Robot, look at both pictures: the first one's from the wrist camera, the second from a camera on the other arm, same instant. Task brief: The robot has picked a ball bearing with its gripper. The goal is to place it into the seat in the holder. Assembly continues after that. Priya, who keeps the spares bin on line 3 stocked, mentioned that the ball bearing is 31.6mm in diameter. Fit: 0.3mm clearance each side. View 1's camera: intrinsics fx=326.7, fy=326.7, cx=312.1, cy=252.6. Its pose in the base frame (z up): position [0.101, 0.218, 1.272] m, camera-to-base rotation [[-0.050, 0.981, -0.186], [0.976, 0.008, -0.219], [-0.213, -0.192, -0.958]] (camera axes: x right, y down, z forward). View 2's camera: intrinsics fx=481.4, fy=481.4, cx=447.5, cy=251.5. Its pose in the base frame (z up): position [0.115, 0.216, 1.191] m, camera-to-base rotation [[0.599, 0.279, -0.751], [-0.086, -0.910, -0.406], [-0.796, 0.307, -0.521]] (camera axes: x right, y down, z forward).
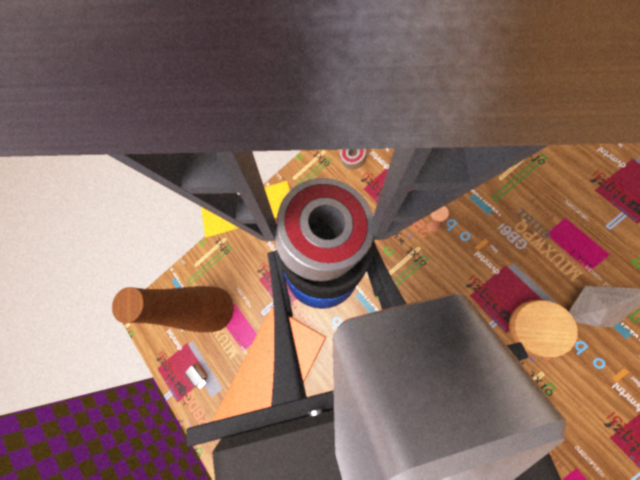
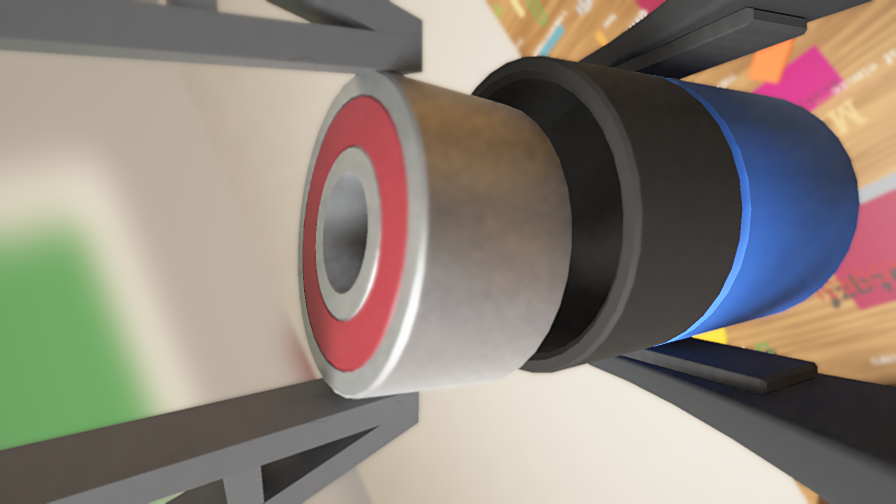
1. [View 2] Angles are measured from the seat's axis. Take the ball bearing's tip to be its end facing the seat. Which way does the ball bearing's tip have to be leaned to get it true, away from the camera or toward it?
Toward
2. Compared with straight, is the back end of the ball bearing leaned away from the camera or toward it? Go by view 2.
Toward the camera
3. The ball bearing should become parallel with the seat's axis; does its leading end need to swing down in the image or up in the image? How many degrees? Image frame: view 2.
Up, 7 deg
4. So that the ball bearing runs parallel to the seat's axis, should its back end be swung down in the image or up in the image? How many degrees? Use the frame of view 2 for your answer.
Down, 7 deg
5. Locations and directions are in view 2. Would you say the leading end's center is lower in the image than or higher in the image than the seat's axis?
Lower
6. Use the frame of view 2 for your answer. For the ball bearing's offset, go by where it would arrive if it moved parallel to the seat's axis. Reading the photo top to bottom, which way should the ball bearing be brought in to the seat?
Toward the top
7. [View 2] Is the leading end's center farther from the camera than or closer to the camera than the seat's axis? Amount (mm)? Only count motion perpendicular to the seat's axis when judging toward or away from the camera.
Farther, 1.1 mm
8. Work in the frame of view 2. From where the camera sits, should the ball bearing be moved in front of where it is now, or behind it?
in front
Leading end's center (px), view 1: (319,237)
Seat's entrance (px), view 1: (325,243)
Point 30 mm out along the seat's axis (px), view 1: (330,209)
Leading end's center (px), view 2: (467,242)
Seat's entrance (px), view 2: (508,219)
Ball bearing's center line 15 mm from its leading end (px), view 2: (344,233)
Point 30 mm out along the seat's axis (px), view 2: (236,231)
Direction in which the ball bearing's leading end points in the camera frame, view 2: [0.84, 0.05, 0.55]
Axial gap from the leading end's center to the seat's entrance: 5.2 mm
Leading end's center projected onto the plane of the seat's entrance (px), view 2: (504,240)
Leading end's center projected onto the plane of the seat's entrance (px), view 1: (318,242)
